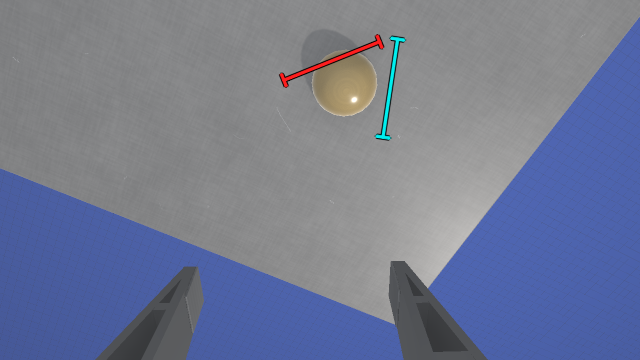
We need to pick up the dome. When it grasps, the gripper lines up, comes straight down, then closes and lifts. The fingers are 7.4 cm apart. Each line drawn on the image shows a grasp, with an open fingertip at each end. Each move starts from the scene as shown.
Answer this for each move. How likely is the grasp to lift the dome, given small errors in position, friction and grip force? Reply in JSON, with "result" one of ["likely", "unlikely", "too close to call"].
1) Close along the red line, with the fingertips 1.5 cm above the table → {"result": "unlikely"}
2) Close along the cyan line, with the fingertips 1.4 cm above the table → {"result": "unlikely"}
